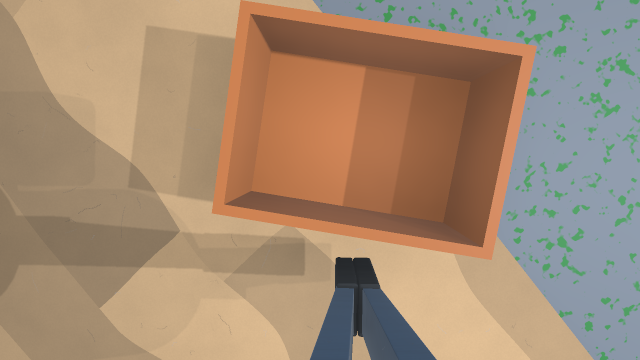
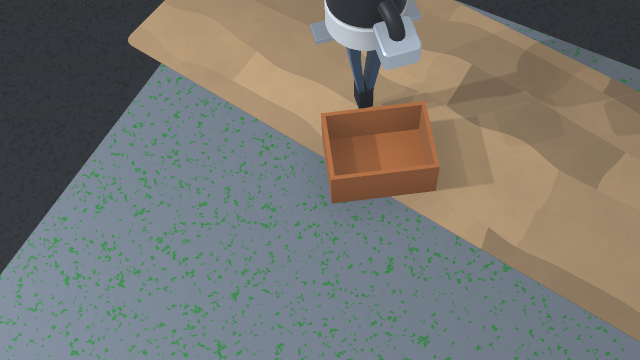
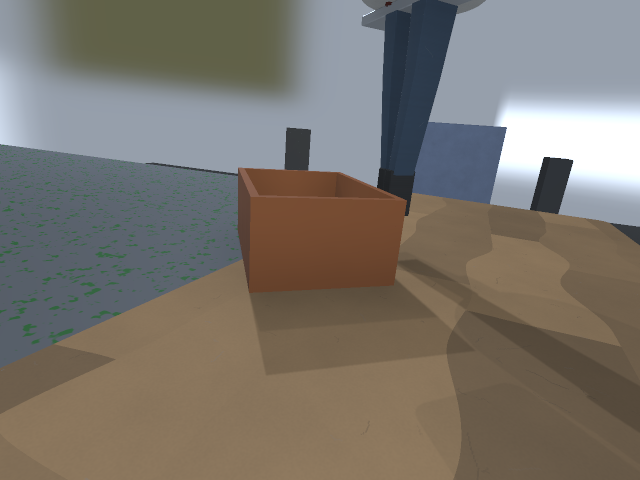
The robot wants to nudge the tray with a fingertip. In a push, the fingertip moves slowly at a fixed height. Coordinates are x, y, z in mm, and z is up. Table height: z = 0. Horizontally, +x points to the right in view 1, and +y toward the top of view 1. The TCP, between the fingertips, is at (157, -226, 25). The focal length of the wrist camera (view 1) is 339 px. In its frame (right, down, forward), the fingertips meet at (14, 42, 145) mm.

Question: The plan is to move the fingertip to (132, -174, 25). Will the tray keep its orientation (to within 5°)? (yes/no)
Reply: no

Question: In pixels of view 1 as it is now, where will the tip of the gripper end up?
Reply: (293, 157)

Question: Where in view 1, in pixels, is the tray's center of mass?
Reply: (361, 136)
